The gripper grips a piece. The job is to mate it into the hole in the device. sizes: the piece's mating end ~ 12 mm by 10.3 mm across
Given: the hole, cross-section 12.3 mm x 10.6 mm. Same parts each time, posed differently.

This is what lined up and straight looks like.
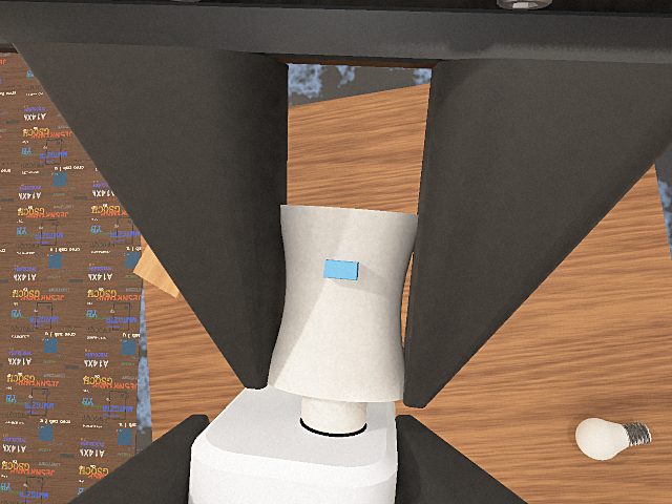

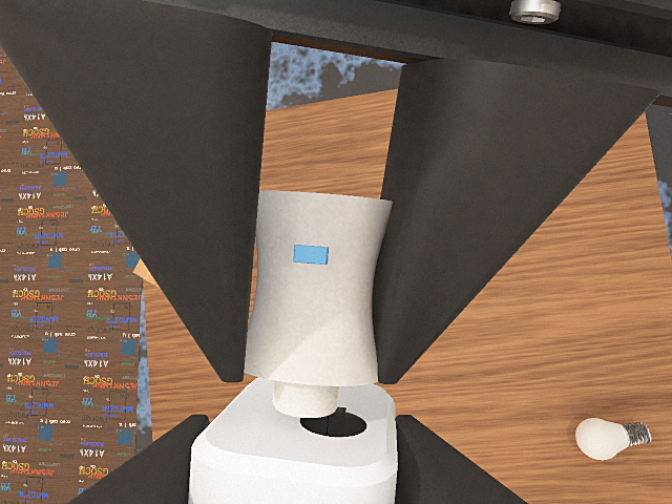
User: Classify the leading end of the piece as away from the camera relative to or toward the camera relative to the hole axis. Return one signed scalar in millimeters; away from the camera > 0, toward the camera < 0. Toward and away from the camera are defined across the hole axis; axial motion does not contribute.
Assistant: 0.4

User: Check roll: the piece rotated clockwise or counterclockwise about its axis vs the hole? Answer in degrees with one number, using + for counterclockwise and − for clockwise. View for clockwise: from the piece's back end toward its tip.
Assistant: 2

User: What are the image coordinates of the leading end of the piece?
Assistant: (305, 405)

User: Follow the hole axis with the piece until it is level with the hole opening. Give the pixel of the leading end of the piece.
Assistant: (304, 419)

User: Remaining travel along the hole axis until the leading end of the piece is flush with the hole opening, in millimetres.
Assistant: 2.2 mm

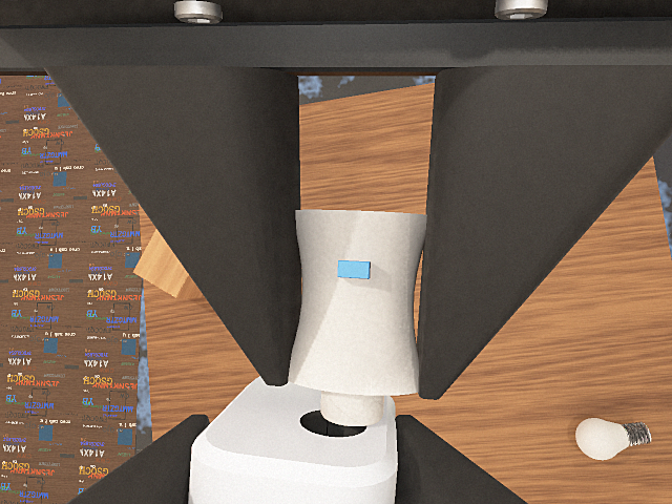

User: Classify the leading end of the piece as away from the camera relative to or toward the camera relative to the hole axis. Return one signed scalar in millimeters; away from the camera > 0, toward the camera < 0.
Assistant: 3.2

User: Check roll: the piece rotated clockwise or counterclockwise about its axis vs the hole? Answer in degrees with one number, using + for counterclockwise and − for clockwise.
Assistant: -2

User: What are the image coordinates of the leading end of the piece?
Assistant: (351, 414)

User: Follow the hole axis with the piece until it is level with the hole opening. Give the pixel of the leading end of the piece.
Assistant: (351, 416)

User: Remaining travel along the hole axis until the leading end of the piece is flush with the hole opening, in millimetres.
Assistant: 0.3 mm

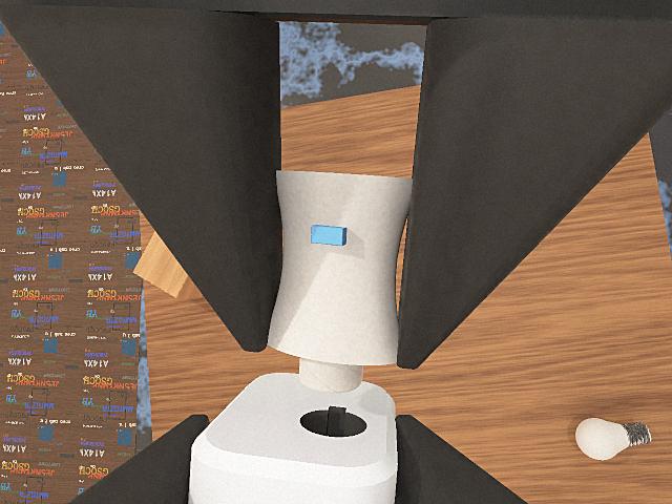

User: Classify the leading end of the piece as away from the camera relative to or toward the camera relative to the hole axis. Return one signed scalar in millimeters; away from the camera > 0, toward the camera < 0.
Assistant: 2.6

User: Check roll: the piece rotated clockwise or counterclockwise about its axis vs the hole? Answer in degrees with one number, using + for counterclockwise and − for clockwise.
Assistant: -9

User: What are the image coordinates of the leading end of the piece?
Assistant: (330, 380)

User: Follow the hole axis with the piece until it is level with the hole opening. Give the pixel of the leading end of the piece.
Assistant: (327, 415)

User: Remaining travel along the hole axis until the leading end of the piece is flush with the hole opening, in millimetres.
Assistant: 5.9 mm

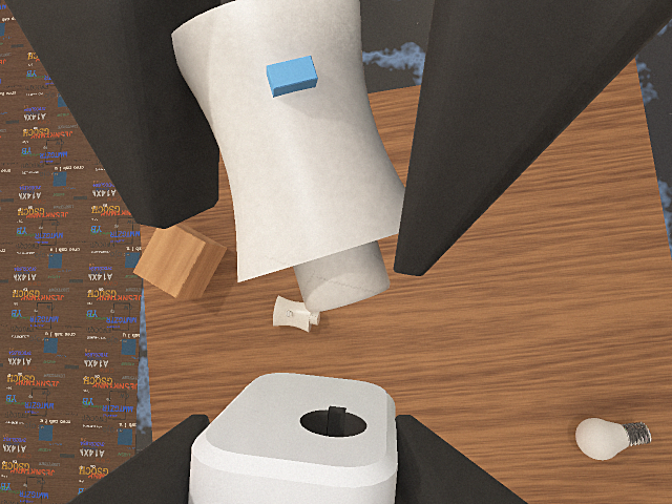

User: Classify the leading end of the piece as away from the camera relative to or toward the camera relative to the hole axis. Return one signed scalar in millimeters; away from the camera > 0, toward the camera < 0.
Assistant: -18.2

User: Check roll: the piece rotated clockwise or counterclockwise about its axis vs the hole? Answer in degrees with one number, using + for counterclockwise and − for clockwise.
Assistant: 16

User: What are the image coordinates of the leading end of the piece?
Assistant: (349, 298)

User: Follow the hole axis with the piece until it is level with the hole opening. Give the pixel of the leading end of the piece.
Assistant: (334, 484)

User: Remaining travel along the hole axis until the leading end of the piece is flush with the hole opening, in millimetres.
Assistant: 22.0 mm

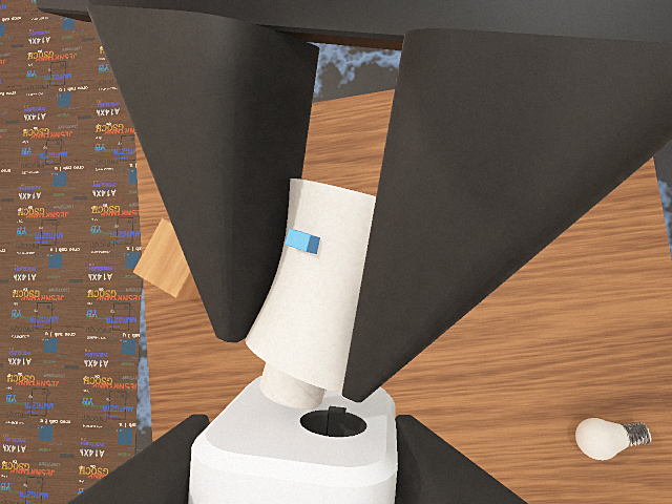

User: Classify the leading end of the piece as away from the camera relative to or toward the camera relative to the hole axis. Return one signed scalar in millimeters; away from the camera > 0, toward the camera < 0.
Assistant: 0.8

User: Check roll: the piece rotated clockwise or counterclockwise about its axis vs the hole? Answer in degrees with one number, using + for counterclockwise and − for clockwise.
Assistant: -36

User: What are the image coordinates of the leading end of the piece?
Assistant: (290, 394)

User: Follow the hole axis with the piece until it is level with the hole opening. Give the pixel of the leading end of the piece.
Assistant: (288, 417)

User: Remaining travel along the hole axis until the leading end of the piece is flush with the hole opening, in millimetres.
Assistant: 3.7 mm

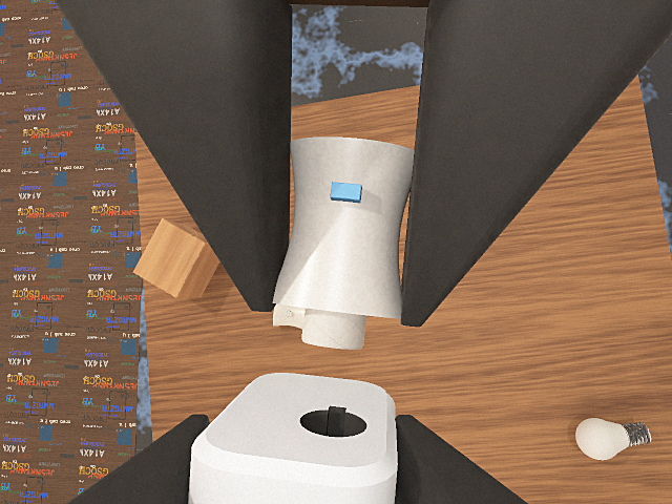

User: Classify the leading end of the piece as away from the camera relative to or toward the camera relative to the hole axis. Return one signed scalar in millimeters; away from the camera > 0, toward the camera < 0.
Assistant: 4.1

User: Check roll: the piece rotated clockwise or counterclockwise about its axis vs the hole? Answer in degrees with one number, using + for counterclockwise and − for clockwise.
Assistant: 0

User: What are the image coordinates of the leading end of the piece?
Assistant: (332, 344)

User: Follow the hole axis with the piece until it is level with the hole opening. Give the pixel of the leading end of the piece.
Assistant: (326, 412)

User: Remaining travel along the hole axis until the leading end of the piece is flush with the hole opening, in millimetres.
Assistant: 11.3 mm

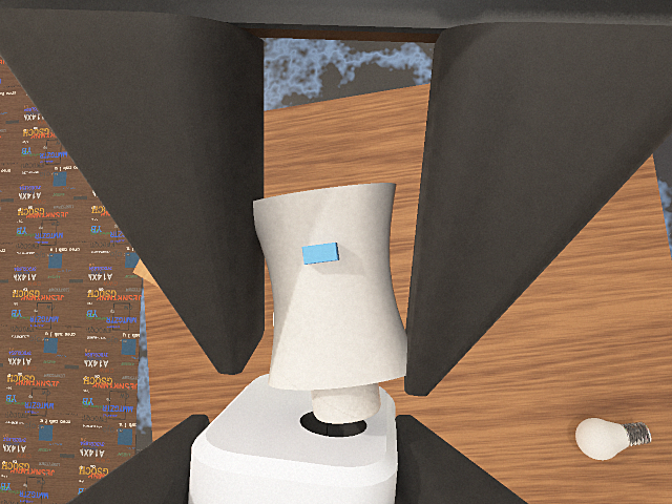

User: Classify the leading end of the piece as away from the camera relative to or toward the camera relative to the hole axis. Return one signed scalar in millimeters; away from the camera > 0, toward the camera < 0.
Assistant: -2.6

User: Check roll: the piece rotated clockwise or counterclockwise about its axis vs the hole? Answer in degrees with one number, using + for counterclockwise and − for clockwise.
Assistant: 0

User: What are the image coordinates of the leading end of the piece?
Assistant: (347, 410)

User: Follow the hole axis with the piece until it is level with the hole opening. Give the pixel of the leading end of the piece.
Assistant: (346, 430)

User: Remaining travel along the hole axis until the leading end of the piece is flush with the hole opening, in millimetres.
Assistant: 3.0 mm
